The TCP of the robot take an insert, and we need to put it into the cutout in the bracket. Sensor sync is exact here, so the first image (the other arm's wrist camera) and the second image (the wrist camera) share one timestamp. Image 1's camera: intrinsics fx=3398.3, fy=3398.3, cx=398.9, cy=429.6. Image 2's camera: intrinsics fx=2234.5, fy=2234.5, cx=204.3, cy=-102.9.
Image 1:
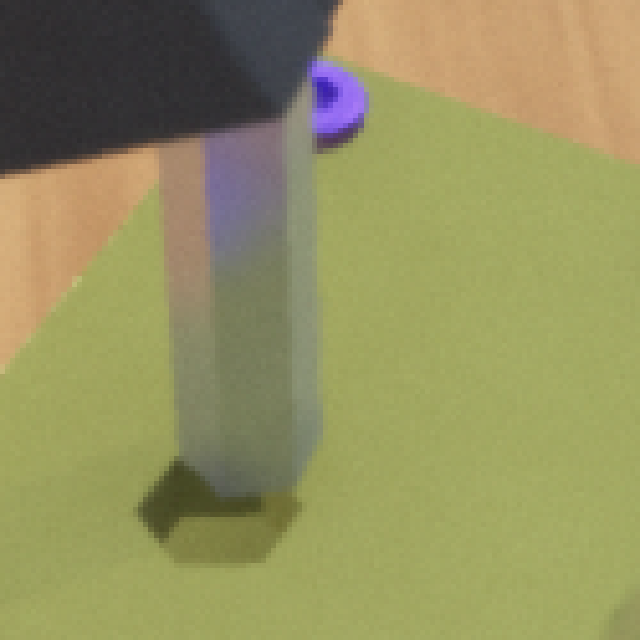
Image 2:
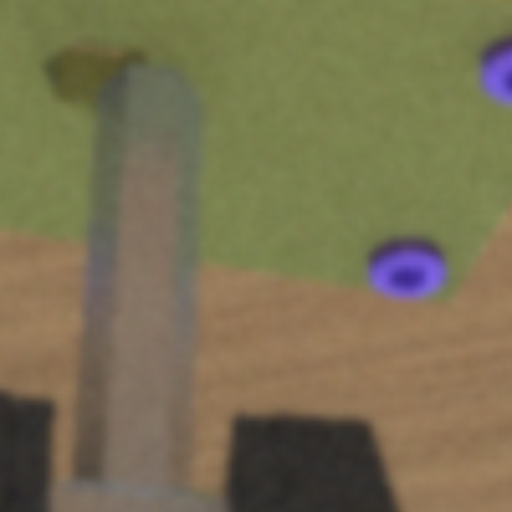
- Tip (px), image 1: (250, 449)
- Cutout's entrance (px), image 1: (219, 508)
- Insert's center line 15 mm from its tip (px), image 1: (240, 244)
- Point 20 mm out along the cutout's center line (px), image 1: (202, 232)
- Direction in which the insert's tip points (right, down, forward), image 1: [0.00, 0.67, 0.75]
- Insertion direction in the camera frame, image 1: [0.00, 0.67, 0.75]
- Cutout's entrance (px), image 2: (100, 75)
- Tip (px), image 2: (150, 92)
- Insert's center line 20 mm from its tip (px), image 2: (138, 338)
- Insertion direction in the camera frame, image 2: [0.02, -0.73, 0.68]
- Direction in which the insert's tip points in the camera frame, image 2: [0.02, -0.73, 0.68]
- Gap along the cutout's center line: 0.0009 m
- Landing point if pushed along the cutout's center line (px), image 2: (150, 82)
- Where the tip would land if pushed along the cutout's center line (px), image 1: (251, 460)
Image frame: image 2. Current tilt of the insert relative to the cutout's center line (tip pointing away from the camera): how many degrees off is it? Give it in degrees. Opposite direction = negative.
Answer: 0
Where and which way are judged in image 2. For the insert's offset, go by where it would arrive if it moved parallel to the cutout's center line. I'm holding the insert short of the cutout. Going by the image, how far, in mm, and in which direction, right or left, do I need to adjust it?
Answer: 3.6 mm, left
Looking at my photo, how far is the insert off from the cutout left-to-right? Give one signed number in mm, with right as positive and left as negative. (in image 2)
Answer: +3.6 mm
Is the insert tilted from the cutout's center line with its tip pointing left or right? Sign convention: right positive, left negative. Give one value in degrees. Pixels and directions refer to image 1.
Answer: 0
